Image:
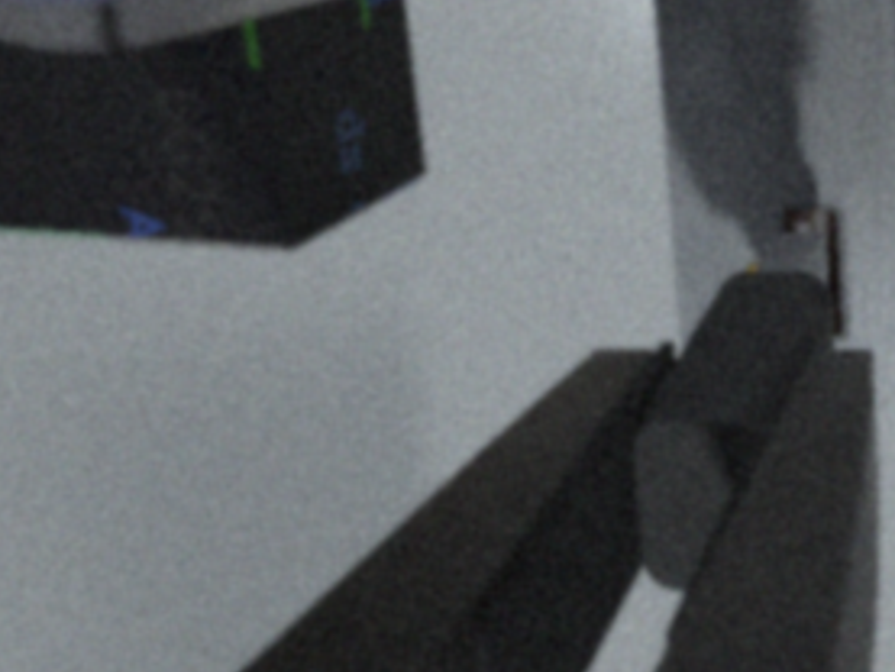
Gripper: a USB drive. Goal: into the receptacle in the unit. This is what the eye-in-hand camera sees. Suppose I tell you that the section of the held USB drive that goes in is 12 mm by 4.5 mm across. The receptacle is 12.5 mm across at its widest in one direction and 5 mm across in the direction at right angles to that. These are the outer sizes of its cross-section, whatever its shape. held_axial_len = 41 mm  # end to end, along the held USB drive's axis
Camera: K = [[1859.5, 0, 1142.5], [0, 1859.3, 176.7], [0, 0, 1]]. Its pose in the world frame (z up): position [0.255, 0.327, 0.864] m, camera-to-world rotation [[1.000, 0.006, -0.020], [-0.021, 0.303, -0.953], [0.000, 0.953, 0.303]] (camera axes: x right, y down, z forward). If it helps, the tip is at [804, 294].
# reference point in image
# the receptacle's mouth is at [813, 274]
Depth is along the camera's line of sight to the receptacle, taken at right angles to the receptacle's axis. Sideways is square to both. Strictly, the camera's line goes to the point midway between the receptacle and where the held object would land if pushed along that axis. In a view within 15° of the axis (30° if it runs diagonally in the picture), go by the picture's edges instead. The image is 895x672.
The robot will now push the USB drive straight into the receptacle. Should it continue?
Yes. It's lined up and straight, so guide it straight in.
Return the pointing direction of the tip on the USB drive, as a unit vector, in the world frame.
[-0.02, -1.00, 0.00]
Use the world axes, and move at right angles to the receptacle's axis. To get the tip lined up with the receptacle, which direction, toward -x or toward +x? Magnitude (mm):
0.0 mm
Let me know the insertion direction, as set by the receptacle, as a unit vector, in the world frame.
[-0.02, -1.00, 0.00]
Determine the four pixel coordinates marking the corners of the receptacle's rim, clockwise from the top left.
[782, 210], [837, 210], [843, 336], [790, 336]
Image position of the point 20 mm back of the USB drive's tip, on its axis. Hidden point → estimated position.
[760, 385]
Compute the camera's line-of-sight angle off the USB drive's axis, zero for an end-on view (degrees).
24
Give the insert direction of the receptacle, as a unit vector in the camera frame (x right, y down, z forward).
[0.00, -0.30, 0.95]
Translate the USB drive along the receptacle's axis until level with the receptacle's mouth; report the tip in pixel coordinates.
[813, 274]
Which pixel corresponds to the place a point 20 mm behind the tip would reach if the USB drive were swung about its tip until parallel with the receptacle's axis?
[760, 385]
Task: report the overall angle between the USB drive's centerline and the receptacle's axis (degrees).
0
